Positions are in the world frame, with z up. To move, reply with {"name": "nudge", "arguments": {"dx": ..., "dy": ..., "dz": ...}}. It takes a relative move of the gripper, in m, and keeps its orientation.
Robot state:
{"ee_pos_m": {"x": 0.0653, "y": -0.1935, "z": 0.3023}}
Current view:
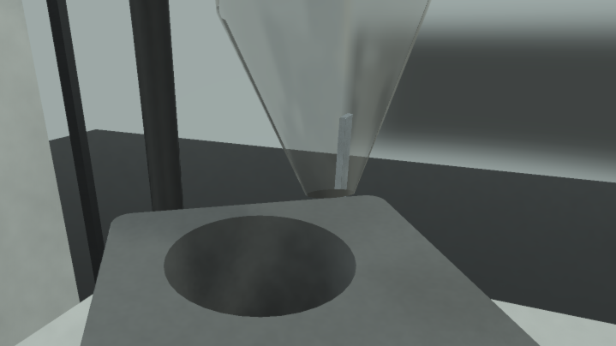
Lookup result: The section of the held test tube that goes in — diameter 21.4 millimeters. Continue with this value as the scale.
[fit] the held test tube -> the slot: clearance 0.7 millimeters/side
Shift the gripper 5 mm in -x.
{"name": "nudge", "arguments": {"dx": -0.0050, "dy": 0.0000, "dz": 0.0000}}
